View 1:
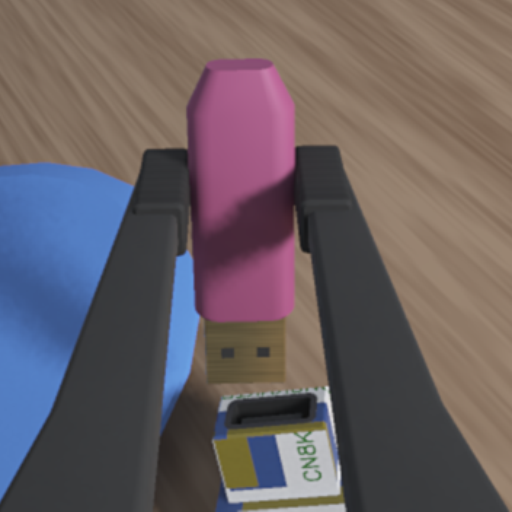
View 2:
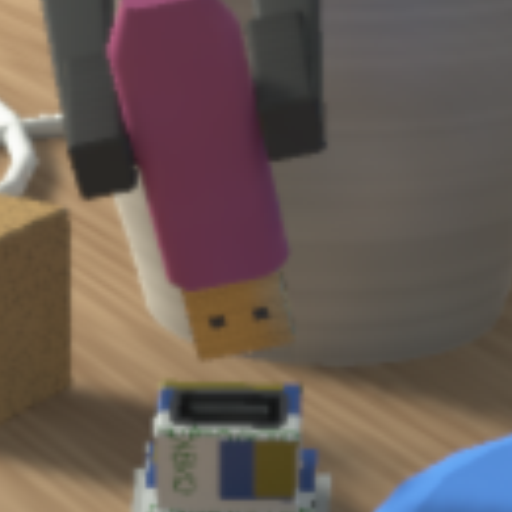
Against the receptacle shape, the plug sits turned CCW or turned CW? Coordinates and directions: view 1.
CCW

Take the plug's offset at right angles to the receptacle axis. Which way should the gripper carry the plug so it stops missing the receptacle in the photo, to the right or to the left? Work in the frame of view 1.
It should carry it to the right.

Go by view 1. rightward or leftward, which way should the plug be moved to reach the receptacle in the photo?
rightward

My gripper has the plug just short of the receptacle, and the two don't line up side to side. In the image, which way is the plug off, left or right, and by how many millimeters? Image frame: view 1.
Left, 2 mm

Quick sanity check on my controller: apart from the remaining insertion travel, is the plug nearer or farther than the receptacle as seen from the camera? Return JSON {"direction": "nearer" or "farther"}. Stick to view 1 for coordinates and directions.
{"direction": "nearer"}

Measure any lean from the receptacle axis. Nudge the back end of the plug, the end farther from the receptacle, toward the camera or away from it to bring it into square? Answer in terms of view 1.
Away from it

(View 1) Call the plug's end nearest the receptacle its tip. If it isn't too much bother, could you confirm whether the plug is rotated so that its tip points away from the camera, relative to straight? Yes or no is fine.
Yes

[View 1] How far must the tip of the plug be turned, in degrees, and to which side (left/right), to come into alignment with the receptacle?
10 degrees, right

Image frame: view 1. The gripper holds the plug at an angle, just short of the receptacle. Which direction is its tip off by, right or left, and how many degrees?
Left, 10 degrees
